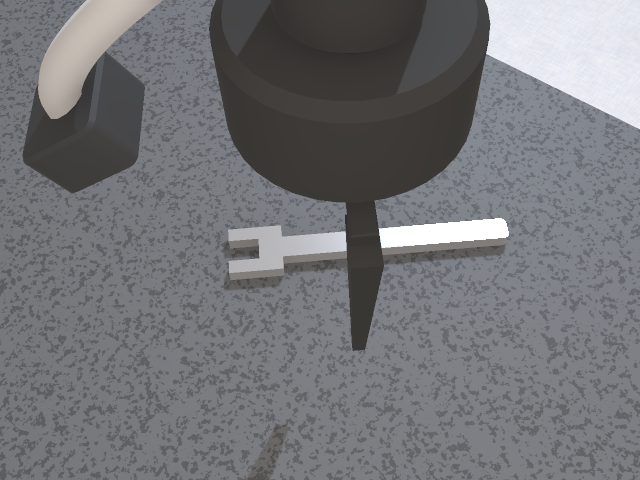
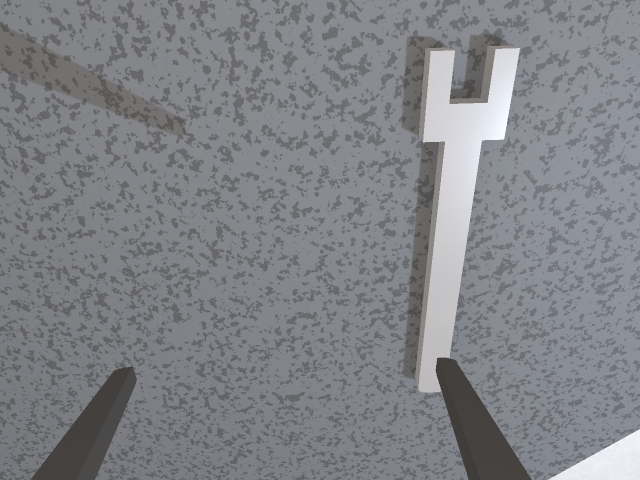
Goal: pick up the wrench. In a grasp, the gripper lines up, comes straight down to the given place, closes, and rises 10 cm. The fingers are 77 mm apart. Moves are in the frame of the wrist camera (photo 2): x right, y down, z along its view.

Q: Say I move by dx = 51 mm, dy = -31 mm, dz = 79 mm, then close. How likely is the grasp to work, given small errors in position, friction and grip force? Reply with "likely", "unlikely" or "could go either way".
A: likely
